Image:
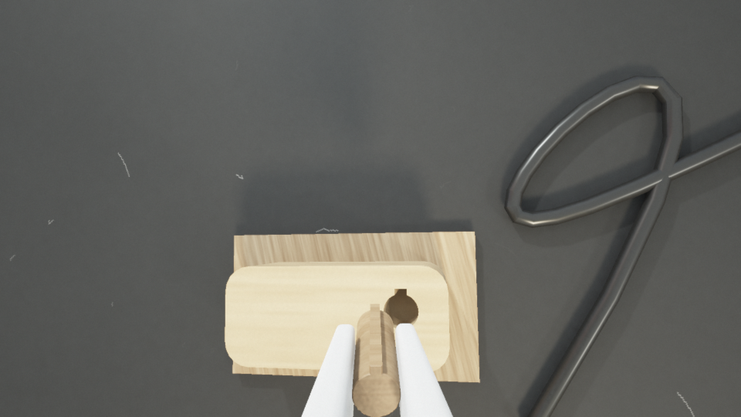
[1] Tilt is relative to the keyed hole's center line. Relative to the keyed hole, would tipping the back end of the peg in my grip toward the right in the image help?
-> No

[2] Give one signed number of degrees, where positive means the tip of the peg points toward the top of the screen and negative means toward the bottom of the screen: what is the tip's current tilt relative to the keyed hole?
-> 14.2

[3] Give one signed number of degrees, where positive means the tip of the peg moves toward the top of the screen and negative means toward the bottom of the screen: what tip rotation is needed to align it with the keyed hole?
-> -14.2

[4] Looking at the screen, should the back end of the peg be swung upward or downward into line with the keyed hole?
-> upward

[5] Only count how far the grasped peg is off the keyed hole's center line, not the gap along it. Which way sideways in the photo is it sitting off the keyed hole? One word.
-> left
